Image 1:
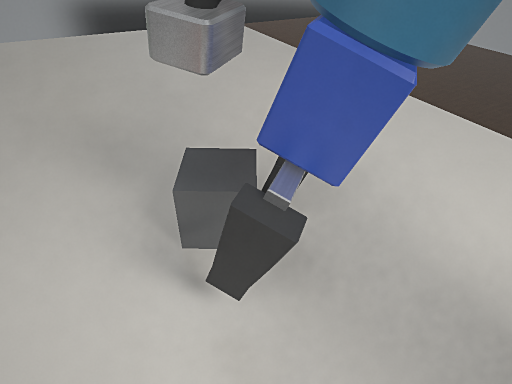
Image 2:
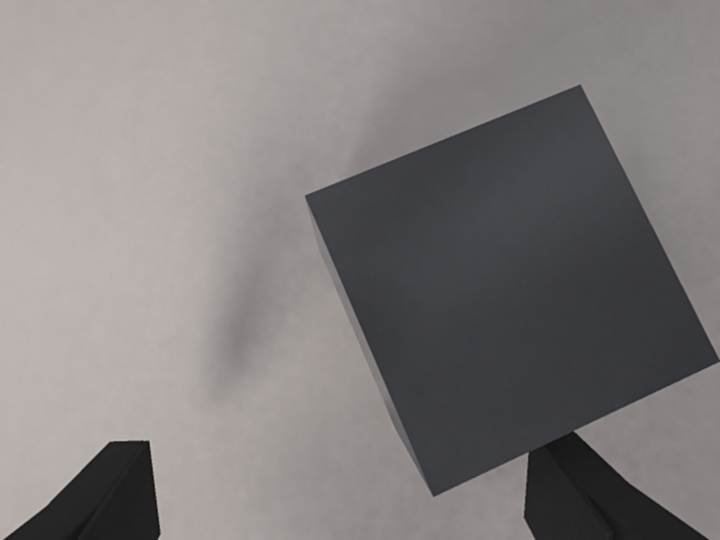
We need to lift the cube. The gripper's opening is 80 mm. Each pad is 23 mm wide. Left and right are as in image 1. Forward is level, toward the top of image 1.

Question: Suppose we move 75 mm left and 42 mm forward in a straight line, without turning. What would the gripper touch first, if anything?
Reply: The cube
